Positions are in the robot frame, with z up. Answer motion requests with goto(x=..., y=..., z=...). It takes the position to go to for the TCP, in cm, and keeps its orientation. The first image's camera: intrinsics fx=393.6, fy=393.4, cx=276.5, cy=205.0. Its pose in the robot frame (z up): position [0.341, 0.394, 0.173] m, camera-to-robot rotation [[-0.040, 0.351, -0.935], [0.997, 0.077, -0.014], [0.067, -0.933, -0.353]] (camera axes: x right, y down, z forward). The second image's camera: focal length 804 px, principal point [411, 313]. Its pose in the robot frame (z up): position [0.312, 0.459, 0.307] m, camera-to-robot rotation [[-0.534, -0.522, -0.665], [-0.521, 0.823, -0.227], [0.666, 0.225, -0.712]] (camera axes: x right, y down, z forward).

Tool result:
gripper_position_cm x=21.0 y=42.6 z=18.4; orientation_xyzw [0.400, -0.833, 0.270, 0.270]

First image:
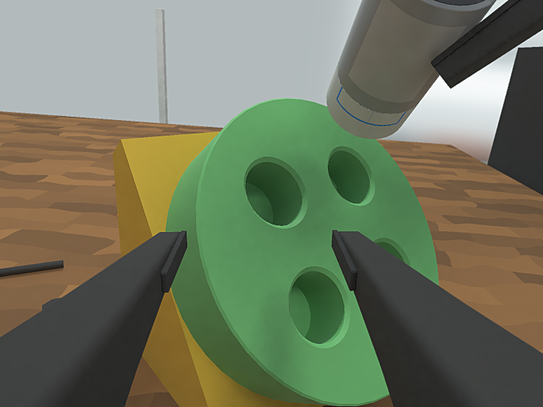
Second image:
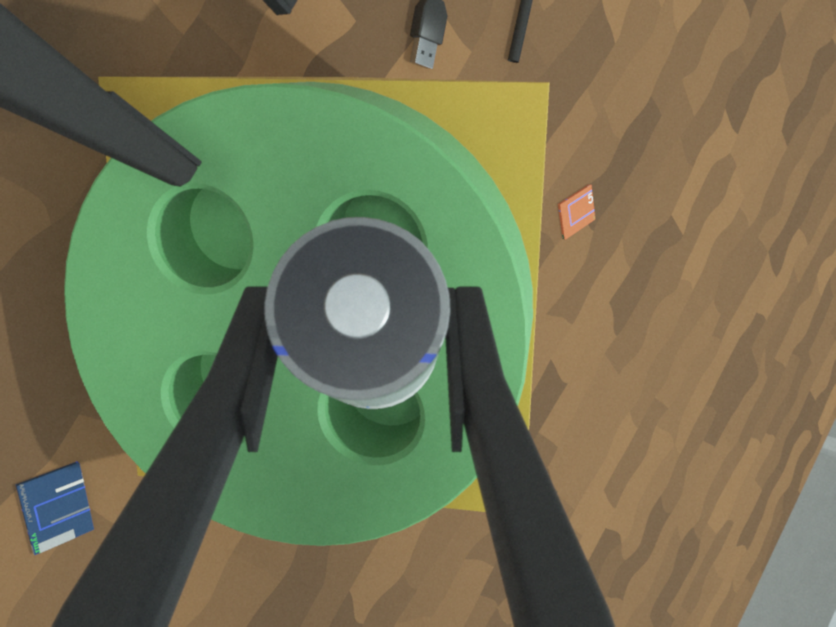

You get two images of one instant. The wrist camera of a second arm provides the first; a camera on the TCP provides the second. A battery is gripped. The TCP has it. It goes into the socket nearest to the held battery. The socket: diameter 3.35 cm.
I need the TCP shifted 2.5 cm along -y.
goto(x=21.0, y=40.1, z=18.4)
